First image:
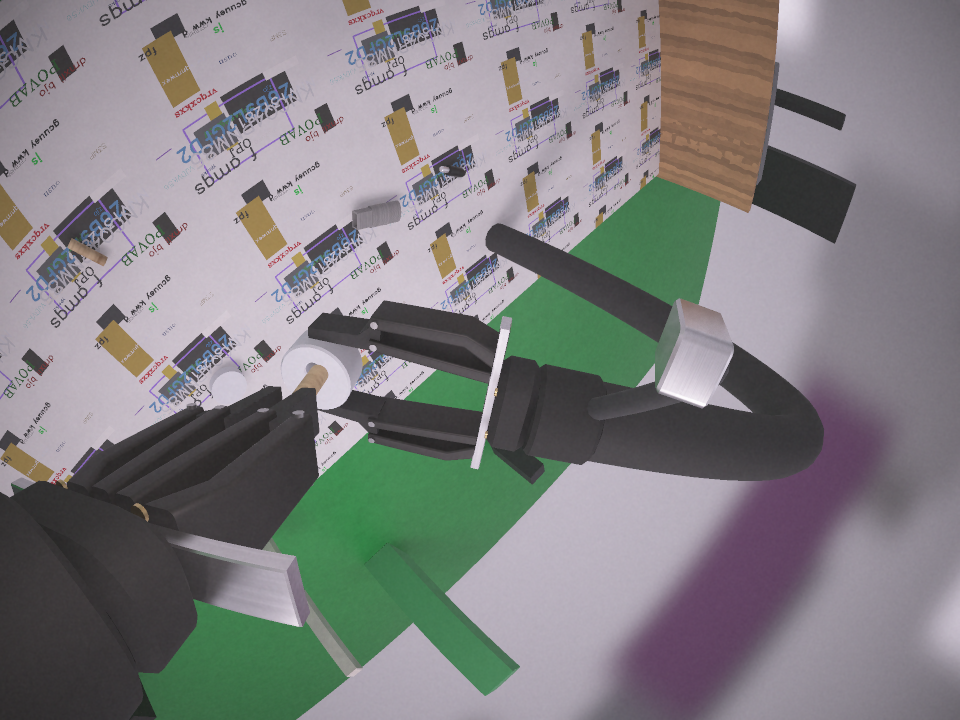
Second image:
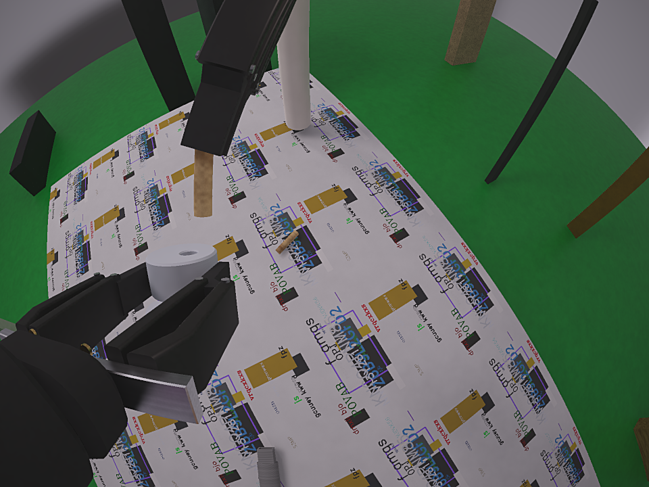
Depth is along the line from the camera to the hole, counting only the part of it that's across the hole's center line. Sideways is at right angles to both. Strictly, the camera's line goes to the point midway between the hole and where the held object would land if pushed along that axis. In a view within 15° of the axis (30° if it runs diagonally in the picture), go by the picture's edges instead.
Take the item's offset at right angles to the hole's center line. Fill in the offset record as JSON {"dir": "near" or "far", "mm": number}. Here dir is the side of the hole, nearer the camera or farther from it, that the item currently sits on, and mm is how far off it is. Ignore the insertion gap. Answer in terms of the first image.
{"dir": "near", "mm": 25.7}
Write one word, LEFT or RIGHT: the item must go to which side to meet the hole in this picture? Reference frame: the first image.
LEFT
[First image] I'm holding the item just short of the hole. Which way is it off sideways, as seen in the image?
Right.
